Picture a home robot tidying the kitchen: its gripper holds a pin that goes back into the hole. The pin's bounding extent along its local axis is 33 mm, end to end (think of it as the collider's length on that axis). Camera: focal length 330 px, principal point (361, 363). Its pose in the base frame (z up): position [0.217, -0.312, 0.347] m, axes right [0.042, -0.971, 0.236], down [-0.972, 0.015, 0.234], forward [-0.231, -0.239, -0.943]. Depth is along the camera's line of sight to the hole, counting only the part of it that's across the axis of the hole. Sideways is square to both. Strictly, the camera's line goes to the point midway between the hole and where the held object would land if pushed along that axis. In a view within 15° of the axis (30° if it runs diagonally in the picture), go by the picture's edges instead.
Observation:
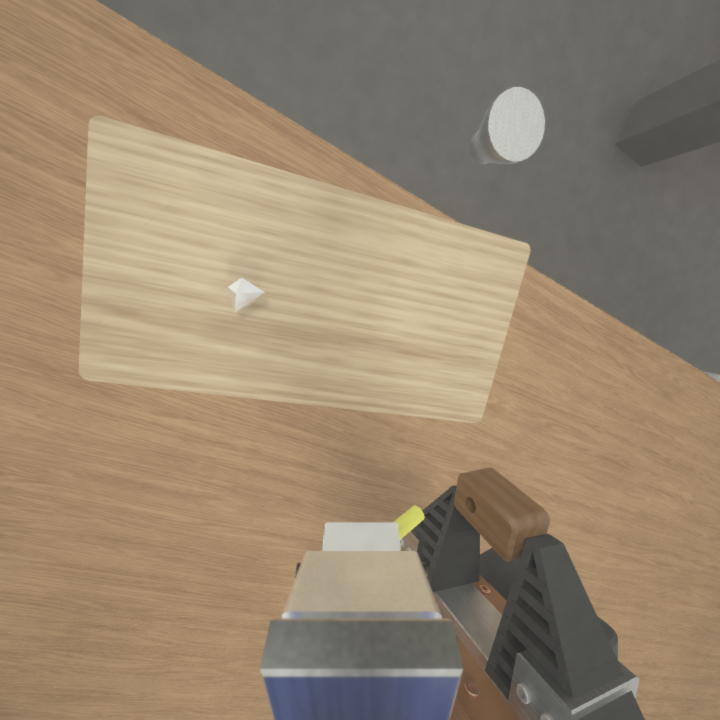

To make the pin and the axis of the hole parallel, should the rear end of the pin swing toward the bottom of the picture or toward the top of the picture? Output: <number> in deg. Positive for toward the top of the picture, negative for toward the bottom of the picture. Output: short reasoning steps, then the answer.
Leading end at (418, 512)
10 mm back along its center line: (399, 528)
If it were straight, that would be at (393, 518)
The difference has a component of 10.9 px toward the bottom of the picture
At about 3.18 px/mm, that's 10.9 / 3.18 = 3.4 mm
Its rear end leans asin(3.4 / 10) = 20° that way, so its leading end points toward the top of the picture
So: 20

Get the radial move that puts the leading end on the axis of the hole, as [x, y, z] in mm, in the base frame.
[-1.0, -0.2, 1.5]

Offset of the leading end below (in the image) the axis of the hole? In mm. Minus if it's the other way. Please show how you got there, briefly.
Leading end at (418, 512), hole at (470, 504)
Gap along the axis ≈ 22.6 mm
Pushed straight in, it lands at (468, 500)
Its miss has a component of 5.1 px toward the top of the picture
Scale that way ≈ 2.87 px/mm
Offset = 5.1 / 2.87 = 1.8 mm
So: -1.8

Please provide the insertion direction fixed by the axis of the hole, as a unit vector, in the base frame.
[0.00, -0.99, -0.14]

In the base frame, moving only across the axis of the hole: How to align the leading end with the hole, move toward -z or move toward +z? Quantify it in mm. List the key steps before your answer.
Move toward the bottom of the picture ≈ 1.8 mm, along [-0.74, -0.10, 0.67]
Move further from the camera ≈ -0.4 mm, along [-0.68, 0.10, -0.73]
z: 1.8 × 0.67 + -0.4 × -0.73 = 1.5 mm
So: +z, 1.5 mm

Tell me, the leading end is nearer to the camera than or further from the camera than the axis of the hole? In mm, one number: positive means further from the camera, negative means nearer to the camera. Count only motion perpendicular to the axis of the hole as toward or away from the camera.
0.4

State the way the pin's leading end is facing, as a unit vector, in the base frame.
[0.19, -0.88, -0.42]
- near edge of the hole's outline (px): (475, 503)
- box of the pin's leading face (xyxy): [412, 505, 424, 520]
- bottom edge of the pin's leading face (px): (422, 519)
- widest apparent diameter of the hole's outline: 17 px
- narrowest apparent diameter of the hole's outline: 9 px
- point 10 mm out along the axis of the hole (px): (449, 510)
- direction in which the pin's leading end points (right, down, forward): [0.77, -0.30, 0.57]
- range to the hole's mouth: 14.5 cm
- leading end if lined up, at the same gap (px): (420, 517)
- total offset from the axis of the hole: 1.8 mm
